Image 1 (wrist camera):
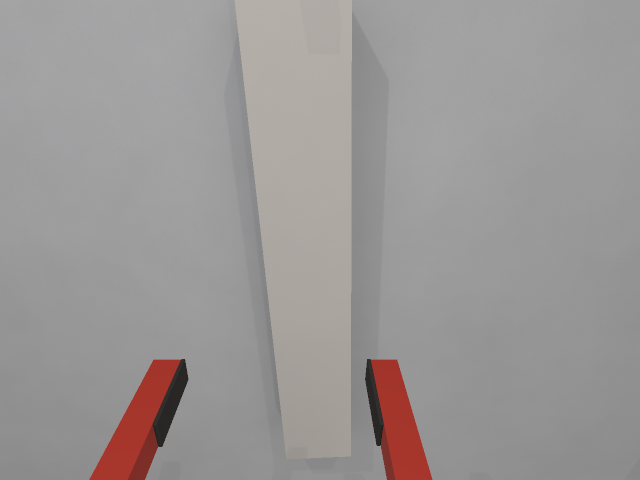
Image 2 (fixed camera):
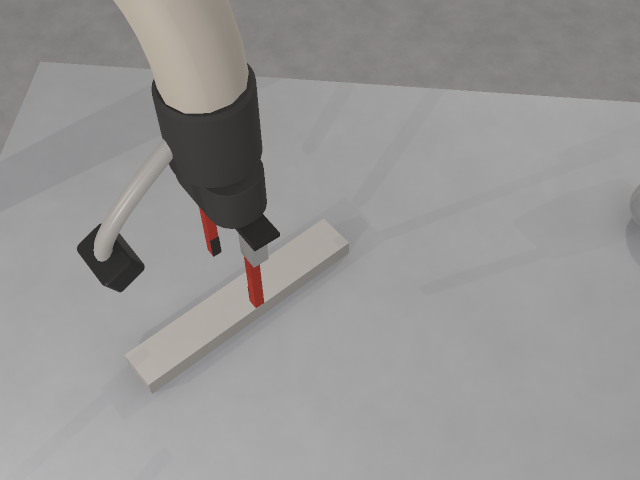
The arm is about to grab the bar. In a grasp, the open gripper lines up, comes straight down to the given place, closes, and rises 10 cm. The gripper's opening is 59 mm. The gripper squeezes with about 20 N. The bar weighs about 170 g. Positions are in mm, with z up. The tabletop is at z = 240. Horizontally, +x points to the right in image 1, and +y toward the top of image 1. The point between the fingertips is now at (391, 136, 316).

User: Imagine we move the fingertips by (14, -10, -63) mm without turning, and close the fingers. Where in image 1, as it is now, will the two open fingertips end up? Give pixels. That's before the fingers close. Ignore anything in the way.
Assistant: (256, 290) and (374, 291)

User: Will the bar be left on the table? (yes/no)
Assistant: no

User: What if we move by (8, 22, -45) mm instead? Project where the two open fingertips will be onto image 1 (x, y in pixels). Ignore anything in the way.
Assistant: (232, 247) and (374, 248)

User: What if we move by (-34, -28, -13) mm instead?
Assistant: (120, 400) and (272, 399)

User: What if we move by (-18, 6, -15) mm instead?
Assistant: (145, 326) and (310, 327)

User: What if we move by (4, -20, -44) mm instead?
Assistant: (231, 330) and (358, 331)
